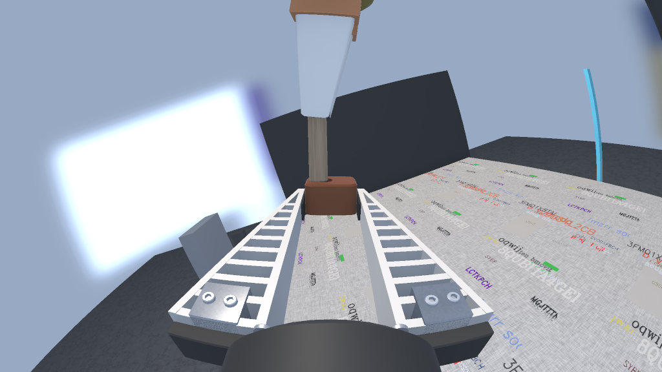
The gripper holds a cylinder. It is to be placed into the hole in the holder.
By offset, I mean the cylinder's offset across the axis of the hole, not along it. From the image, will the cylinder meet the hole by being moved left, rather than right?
No
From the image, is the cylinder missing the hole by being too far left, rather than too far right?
Yes
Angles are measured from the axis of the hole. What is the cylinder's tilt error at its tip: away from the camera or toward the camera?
The tip is off by 8° toward the camera.
